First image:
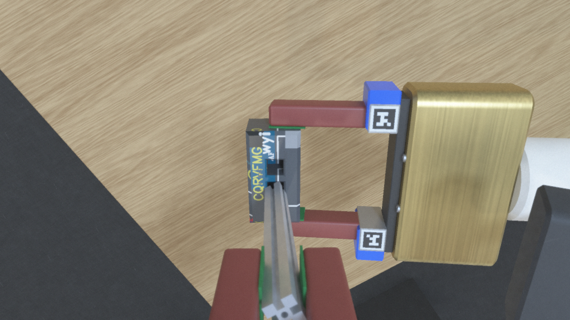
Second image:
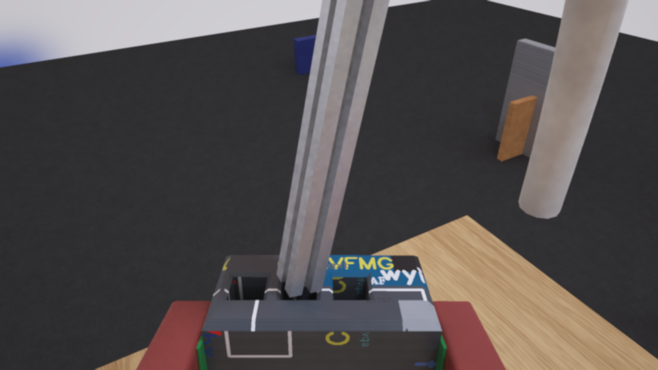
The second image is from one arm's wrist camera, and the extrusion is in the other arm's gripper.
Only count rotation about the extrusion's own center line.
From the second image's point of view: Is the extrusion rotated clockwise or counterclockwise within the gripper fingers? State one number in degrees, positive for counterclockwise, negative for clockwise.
+27
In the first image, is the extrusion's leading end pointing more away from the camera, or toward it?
Away
